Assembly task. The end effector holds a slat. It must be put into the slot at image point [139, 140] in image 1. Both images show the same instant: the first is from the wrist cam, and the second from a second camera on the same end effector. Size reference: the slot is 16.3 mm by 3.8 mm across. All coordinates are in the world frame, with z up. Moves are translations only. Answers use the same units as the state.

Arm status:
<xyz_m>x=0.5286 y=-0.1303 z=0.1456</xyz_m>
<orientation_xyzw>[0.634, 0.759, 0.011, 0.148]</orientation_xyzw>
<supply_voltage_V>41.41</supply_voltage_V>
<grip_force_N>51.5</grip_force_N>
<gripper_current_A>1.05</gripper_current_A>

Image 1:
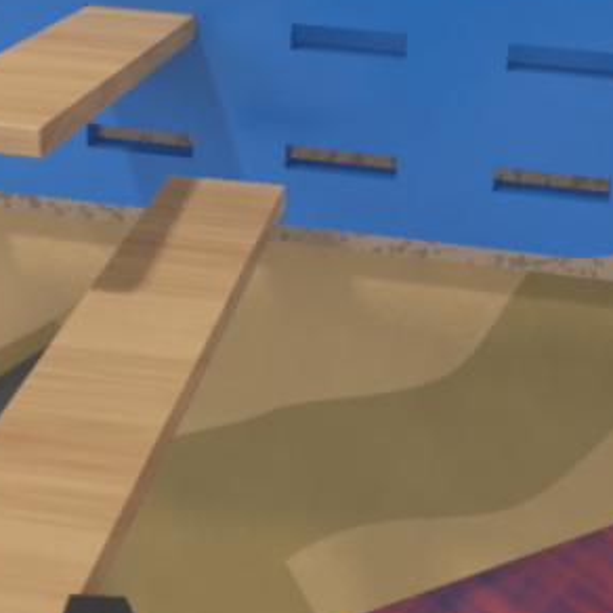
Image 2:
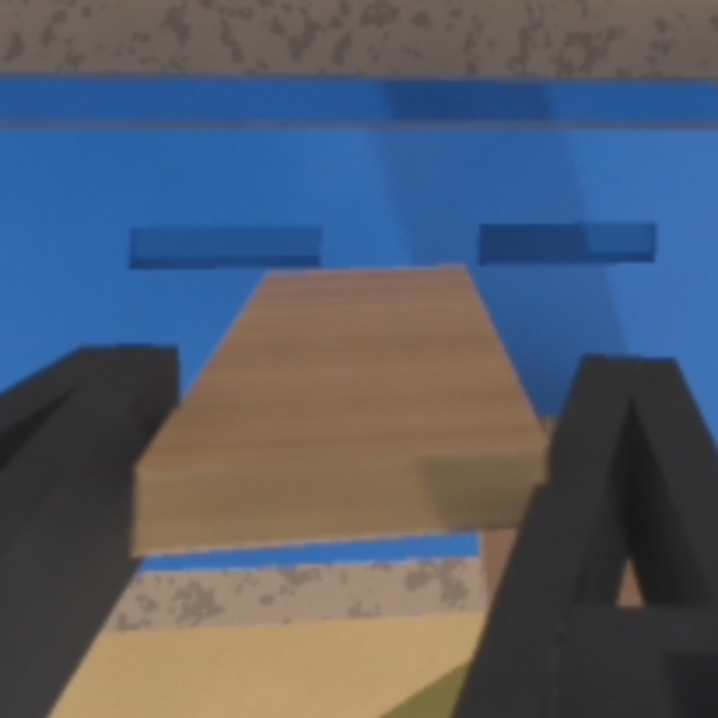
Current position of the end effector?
x=0.5286 y=-0.1303 z=0.1456
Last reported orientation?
[0.634, 0.759, 0.011, 0.148]
